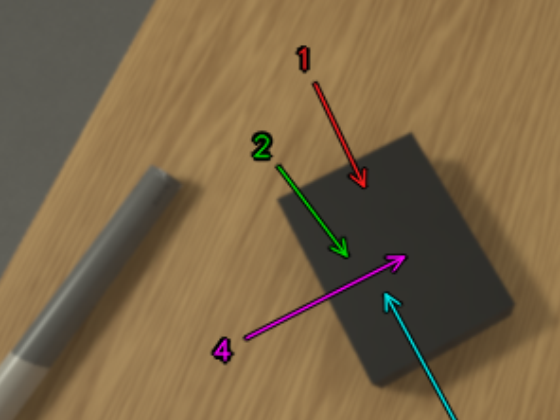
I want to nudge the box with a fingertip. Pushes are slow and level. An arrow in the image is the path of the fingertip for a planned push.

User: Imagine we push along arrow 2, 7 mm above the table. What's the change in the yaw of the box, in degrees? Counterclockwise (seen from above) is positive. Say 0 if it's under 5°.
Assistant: 17
